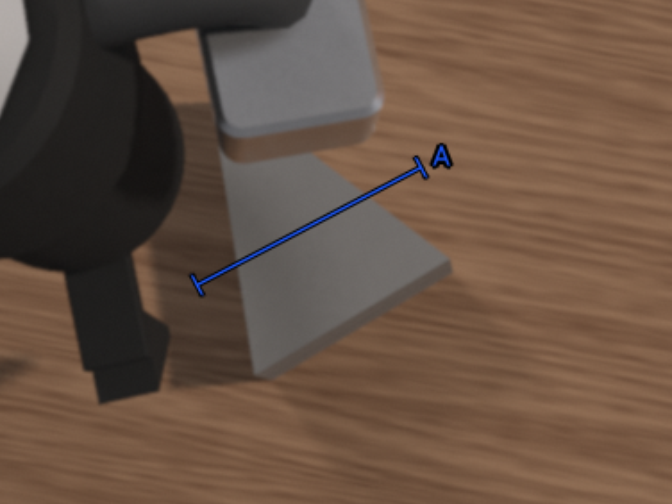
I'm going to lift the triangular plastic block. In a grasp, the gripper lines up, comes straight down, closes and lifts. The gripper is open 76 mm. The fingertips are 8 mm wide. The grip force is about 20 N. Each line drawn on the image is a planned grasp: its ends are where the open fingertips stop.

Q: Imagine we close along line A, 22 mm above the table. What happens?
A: It's held firmly, and lifts cleanly.
